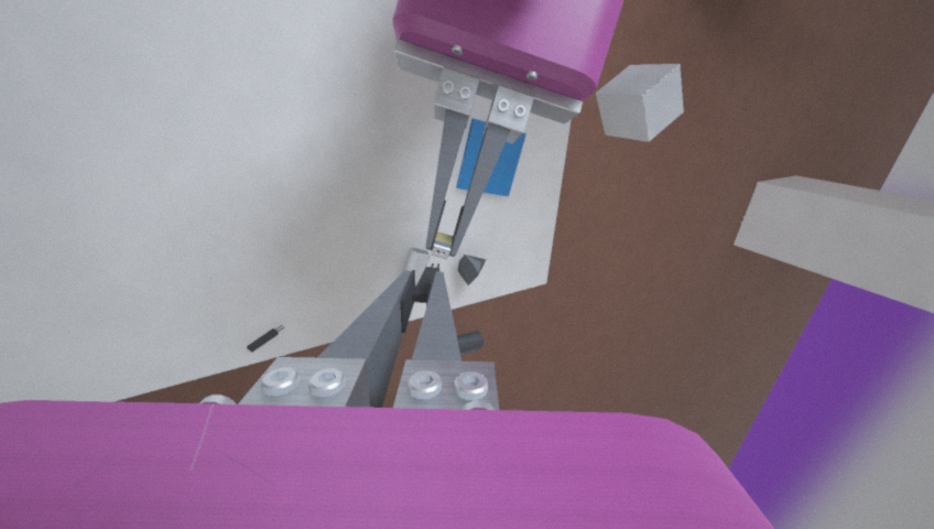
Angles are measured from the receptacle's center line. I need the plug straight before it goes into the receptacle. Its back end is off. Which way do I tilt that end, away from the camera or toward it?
Toward the camera.

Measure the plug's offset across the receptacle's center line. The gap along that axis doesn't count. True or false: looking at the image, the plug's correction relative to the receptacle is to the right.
True

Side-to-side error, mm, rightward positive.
-1 mm

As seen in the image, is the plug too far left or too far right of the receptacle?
Too far left

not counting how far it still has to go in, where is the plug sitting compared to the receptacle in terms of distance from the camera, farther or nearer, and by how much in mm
farther, 1 mm

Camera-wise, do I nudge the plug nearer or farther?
nearer

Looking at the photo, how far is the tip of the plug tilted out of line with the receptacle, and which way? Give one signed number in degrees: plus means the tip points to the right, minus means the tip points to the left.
4°

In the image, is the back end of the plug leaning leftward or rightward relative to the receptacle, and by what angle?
Leftward, 4°

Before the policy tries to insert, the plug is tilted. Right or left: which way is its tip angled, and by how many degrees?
Right, 4 degrees
